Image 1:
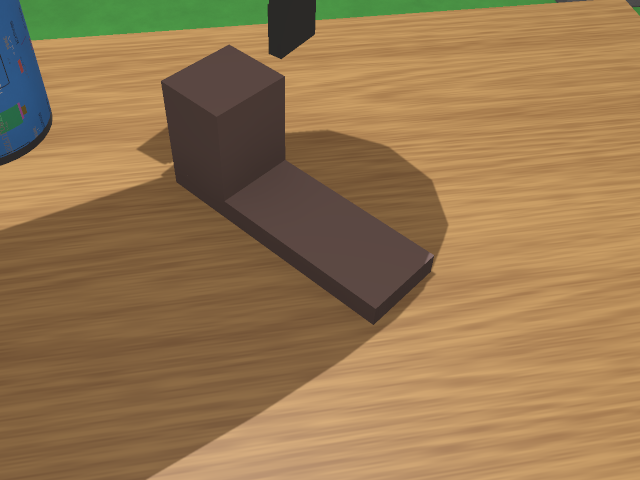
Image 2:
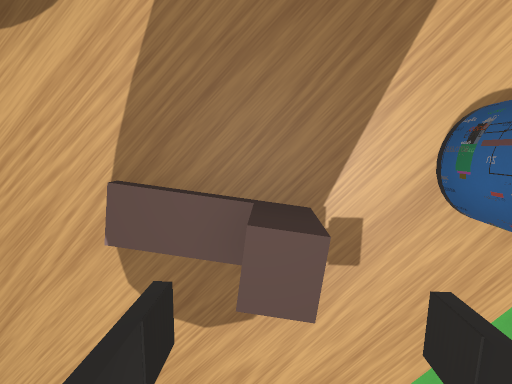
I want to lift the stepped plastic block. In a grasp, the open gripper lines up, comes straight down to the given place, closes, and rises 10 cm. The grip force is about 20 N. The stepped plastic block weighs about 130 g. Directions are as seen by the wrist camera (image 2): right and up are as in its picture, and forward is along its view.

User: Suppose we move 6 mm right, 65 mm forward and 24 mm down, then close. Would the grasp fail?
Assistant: Yes.

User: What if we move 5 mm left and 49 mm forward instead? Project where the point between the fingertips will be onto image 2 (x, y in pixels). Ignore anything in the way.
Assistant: (273, 273)
